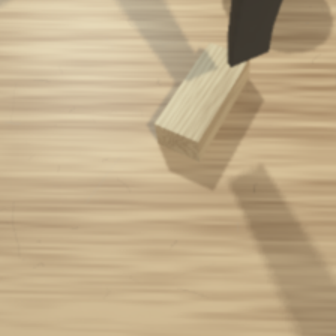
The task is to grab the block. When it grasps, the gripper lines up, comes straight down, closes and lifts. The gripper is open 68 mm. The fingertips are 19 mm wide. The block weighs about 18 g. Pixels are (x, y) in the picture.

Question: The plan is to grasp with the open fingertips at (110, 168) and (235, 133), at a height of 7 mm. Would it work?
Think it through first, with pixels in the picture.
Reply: Way in: clear.
The fingers overlap it by 12 mm from their tips.
They meet a corner or a slope.
That's too steep for friction to hold.
Answer: No.
